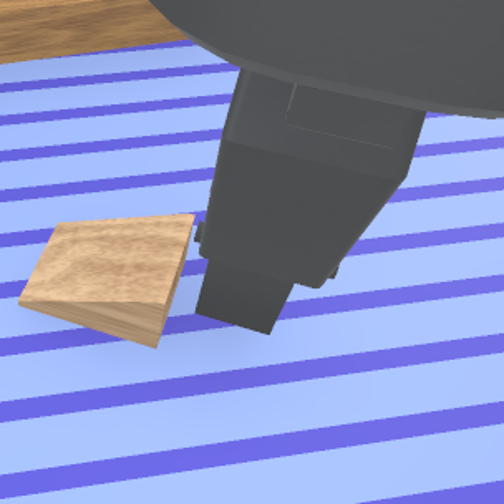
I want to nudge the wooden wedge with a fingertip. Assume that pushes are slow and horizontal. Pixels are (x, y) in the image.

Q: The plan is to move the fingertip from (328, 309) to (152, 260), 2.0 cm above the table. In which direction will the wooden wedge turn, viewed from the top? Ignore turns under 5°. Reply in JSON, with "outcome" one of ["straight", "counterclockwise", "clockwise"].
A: {"outcome": "straight"}
